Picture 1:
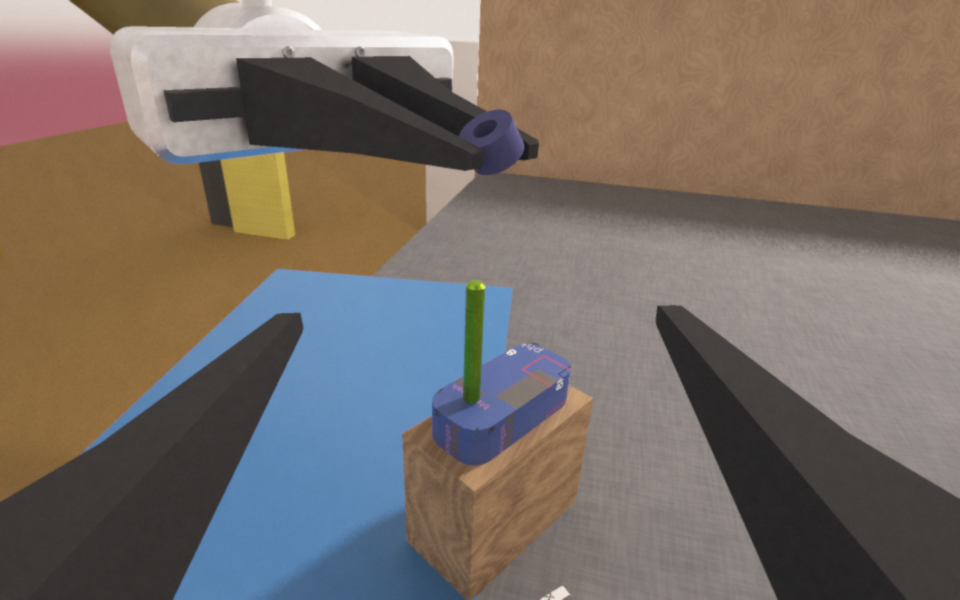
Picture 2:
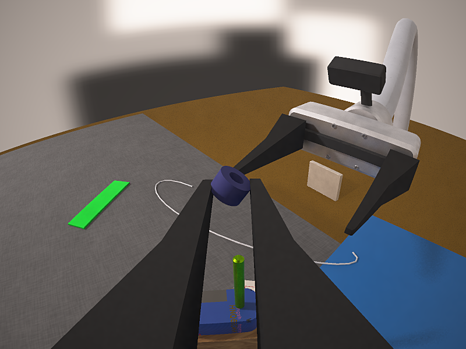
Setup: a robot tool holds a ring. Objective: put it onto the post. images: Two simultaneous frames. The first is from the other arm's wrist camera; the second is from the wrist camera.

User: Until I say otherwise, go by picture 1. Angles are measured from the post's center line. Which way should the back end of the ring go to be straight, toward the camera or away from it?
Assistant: Away from the camera, by 23.6°.

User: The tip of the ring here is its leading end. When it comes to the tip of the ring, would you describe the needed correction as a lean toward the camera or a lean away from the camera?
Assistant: Toward

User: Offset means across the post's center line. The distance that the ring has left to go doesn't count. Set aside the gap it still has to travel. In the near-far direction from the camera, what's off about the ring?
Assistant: It's too far from the camera.
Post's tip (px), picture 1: [475, 282]
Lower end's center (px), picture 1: [498, 156]
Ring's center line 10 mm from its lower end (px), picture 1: [486, 131]
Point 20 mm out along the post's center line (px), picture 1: [477, 230]
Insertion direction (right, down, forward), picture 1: [-0.04, 0.88, 0.47]
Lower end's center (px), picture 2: [224, 193]
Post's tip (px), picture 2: [238, 257]
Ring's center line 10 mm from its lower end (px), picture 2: [235, 179]
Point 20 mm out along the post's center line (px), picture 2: [237, 233]
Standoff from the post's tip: 0.045 m
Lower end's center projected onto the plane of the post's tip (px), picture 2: [228, 255]
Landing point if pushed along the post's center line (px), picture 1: [491, 280]
